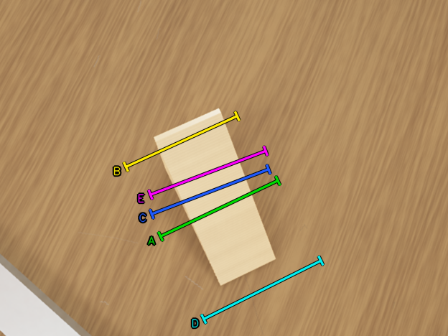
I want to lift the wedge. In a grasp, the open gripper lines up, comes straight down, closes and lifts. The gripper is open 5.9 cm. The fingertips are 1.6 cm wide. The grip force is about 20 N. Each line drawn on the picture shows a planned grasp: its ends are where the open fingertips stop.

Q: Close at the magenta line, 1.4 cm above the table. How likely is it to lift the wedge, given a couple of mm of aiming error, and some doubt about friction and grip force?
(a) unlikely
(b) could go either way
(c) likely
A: c
